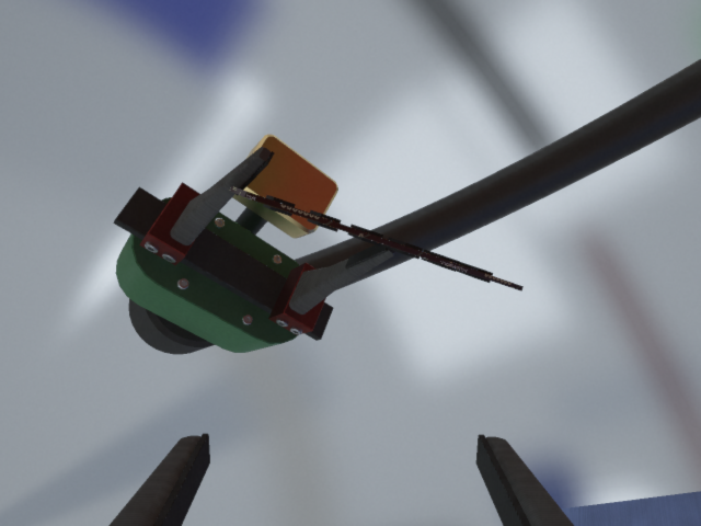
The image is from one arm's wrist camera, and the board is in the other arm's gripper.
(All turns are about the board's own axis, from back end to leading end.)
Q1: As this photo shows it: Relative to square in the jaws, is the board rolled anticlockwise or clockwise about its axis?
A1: anticlockwise
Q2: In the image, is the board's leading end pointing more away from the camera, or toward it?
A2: toward
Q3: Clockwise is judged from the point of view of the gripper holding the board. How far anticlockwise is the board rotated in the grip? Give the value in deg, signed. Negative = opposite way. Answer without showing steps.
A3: -16
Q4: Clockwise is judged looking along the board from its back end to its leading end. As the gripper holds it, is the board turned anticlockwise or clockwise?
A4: clockwise
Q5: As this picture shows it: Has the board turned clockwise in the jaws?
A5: no
